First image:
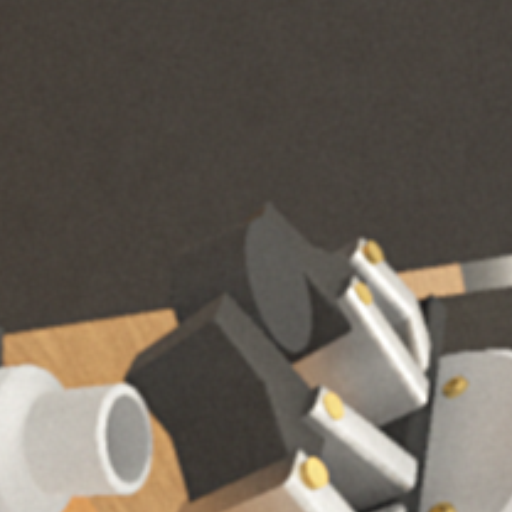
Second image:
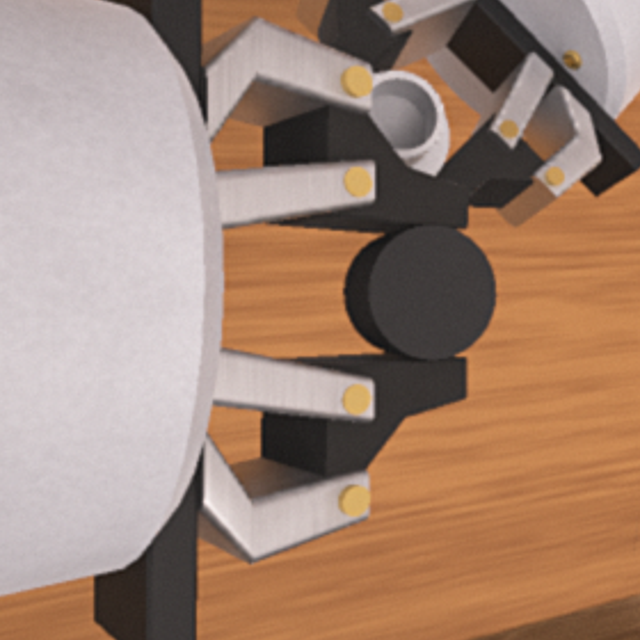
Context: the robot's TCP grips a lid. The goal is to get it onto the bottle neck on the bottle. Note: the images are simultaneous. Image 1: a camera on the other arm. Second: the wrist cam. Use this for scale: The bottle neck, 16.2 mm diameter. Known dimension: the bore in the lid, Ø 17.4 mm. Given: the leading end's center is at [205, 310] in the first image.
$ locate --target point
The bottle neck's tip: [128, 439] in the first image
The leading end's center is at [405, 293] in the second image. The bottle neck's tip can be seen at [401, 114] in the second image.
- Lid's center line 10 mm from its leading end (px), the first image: [256, 293]
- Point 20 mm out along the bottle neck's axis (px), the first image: [256, 431]
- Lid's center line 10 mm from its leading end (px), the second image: [425, 292]
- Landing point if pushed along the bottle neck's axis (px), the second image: [402, 293]
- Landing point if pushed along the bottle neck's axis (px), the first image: [191, 312]
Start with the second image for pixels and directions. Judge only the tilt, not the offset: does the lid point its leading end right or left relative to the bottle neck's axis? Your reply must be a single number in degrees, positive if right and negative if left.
-11
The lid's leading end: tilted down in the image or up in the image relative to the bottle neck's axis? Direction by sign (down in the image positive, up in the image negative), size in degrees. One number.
0
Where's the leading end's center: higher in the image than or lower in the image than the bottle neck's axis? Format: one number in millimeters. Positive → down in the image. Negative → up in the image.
33.1
